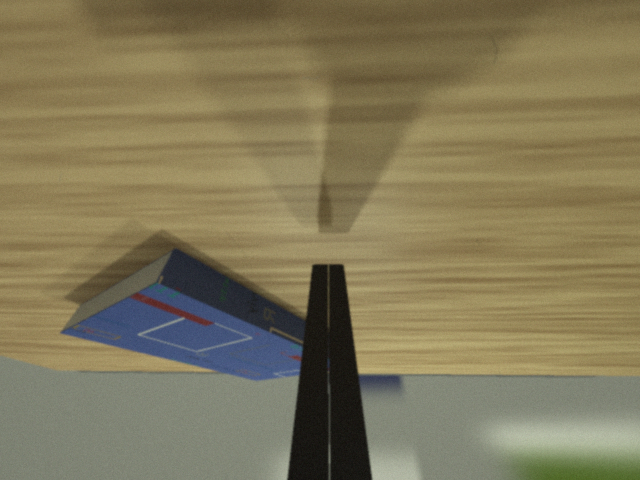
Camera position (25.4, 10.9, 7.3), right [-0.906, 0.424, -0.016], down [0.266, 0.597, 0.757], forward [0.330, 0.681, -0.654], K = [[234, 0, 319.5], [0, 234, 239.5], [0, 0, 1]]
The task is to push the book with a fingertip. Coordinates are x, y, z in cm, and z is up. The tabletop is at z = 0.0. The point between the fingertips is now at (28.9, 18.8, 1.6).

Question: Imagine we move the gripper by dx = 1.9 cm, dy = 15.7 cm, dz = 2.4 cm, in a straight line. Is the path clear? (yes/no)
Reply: yes

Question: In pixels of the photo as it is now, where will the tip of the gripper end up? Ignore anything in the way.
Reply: (381, 391)

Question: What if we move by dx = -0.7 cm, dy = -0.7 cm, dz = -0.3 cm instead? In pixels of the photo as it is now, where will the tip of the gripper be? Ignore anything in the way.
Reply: (336, 251)
